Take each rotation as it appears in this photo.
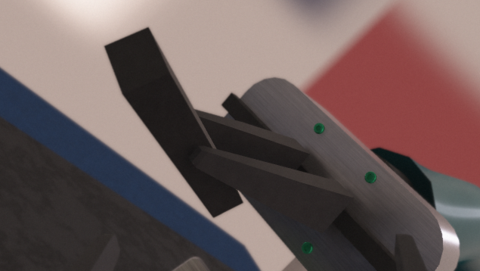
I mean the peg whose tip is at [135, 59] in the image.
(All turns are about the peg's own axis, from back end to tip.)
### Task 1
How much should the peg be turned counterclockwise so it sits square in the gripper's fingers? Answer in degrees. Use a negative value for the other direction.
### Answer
13
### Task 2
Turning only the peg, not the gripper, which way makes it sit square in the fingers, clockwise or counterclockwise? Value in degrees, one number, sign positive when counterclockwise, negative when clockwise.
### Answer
13
